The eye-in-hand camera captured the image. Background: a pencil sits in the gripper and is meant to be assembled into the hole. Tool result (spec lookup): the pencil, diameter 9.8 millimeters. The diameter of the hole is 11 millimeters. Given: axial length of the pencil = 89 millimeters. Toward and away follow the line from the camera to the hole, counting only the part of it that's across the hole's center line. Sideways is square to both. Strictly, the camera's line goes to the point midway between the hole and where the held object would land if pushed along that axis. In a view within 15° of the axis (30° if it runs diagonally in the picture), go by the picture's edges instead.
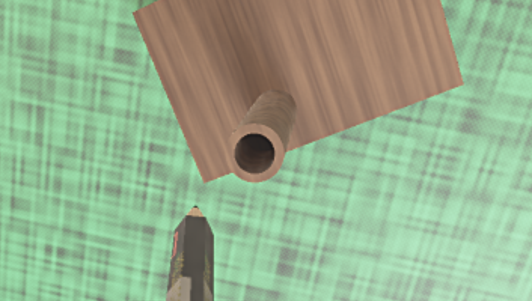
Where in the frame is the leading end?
(195, 206)
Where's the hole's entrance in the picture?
(254, 153)
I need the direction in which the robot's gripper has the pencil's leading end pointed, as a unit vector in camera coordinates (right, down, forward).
[0.00, -0.48, 0.88]
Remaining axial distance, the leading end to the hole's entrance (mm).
Hard to tell from nearly end-on: about 0 to 12 mm. A side view would help.
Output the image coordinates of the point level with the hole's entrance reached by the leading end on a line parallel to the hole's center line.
(200, 199)
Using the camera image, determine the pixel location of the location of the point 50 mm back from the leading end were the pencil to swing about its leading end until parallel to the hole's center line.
(151, 275)
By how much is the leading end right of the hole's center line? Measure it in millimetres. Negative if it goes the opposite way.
-6.5
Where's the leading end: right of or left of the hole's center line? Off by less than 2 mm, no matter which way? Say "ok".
left
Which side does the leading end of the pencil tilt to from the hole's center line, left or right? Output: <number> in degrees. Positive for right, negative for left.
-10
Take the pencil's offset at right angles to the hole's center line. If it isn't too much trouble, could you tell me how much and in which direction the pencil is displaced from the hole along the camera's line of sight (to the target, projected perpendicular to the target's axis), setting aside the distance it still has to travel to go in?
18.9 mm away from the camera
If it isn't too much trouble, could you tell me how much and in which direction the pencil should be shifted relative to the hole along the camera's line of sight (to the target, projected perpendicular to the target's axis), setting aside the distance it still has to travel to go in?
18.9 mm toward the camera
